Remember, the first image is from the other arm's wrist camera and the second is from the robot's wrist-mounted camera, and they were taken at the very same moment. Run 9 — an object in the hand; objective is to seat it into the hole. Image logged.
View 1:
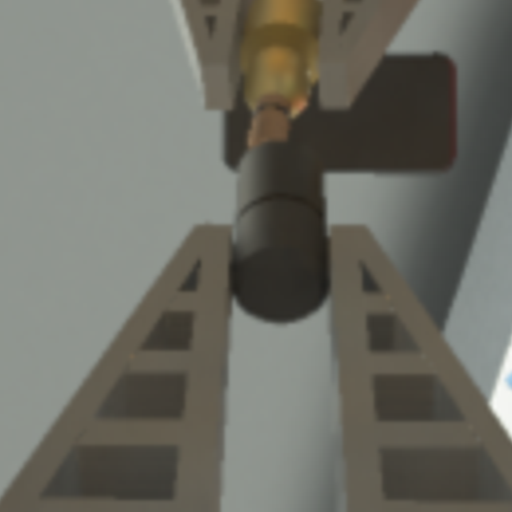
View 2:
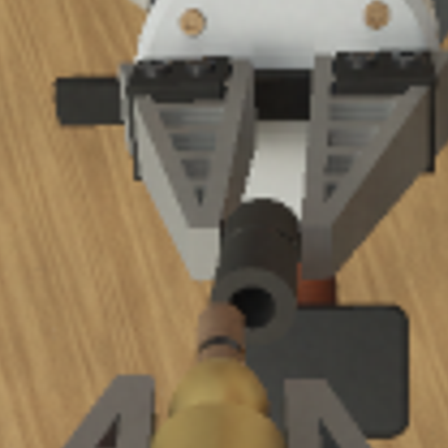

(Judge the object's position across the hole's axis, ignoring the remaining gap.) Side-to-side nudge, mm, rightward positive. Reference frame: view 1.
2.1 mm
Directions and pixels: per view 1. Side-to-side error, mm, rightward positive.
-2.1 mm
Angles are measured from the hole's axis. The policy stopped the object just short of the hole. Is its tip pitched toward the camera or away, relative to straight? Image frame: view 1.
Its tip is pitched away from the camera.
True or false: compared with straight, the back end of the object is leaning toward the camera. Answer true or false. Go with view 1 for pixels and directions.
true
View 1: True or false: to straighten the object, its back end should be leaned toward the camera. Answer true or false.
false
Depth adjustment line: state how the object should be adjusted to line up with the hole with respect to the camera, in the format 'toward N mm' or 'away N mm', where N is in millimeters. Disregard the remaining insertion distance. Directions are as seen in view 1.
toward 6.4 mm
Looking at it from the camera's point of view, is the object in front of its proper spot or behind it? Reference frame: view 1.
behind
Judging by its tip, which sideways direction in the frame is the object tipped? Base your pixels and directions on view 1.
Left
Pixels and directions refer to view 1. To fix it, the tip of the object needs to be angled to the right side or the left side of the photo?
It needs to be angled to the right side.
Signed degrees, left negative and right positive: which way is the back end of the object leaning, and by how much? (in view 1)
+5°
